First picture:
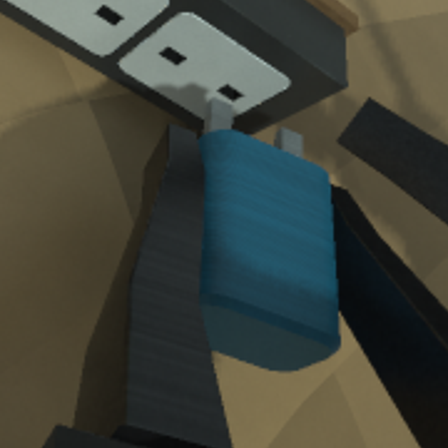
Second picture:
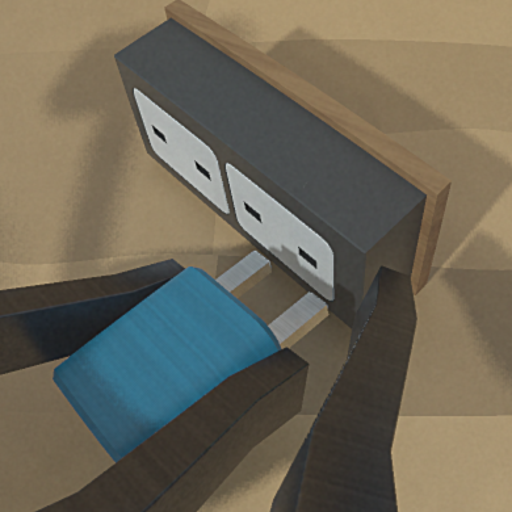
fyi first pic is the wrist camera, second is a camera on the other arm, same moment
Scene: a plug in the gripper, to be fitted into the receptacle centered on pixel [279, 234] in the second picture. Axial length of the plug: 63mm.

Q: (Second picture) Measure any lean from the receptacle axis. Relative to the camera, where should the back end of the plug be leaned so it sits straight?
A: Away from the camera

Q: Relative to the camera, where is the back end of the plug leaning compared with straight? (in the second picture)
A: Toward the camera

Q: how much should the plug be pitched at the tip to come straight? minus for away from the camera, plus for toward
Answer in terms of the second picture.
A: +3°

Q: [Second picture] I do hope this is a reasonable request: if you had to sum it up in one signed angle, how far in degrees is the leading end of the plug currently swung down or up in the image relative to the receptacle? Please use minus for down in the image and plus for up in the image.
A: -4°

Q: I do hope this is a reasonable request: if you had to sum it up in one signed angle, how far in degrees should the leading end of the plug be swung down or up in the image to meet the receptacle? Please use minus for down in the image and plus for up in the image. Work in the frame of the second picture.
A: +4°

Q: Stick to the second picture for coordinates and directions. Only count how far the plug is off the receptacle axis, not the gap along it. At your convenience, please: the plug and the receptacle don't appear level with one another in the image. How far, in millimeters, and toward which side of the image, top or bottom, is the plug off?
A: Toward the bottom, 11 mm

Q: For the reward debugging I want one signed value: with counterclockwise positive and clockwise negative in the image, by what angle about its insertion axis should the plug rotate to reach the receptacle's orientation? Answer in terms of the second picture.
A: -13°

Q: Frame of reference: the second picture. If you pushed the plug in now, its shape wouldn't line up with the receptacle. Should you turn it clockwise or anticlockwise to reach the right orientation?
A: Turn it clockwise.

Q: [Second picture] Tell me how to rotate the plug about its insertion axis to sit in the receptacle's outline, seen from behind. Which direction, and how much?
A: Clockwise, 13 degrees

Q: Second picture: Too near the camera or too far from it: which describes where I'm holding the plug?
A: Too near the camera.
